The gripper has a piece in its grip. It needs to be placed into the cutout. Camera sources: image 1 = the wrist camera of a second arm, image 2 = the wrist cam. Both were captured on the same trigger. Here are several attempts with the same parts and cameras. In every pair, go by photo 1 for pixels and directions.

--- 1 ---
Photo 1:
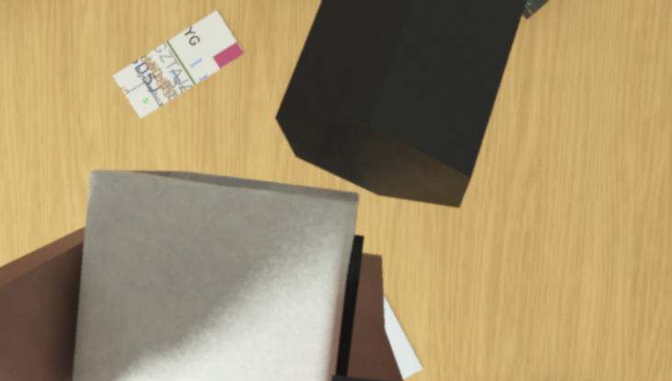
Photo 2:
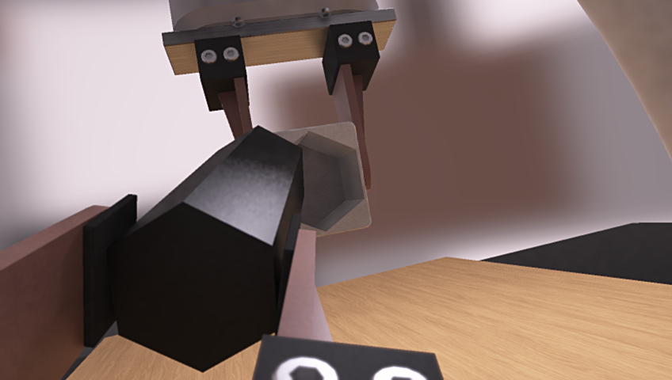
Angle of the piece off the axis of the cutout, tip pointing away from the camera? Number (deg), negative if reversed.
-15
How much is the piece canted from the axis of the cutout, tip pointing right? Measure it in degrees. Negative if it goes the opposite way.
-13
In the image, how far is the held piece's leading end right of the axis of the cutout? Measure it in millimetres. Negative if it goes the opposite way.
18.0
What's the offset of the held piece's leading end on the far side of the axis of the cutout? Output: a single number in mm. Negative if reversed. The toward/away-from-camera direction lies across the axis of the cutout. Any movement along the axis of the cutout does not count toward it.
-7.4

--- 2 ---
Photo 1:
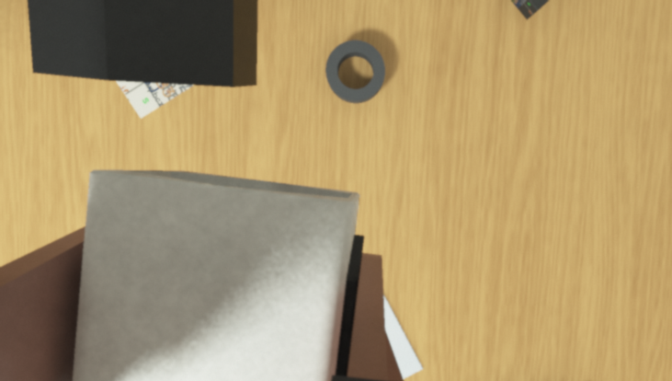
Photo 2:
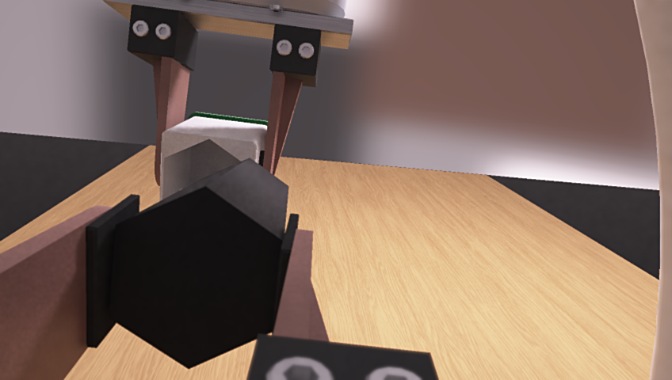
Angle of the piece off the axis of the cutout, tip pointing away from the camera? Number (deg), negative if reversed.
8
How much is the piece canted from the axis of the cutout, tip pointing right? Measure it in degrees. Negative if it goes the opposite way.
6
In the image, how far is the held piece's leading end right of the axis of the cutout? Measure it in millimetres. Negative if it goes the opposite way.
-15.6
